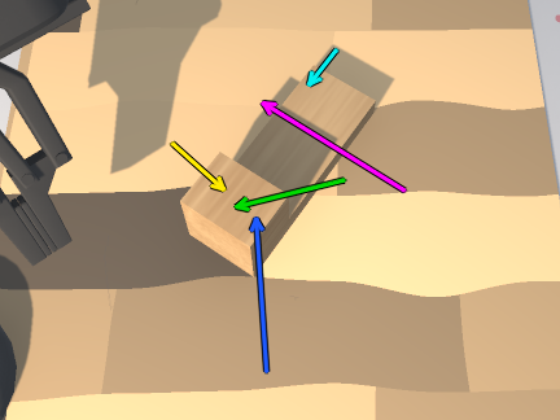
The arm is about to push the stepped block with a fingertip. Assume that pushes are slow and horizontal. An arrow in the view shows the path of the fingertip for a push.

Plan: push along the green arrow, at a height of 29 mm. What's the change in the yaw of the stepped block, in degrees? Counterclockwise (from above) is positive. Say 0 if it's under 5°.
-21
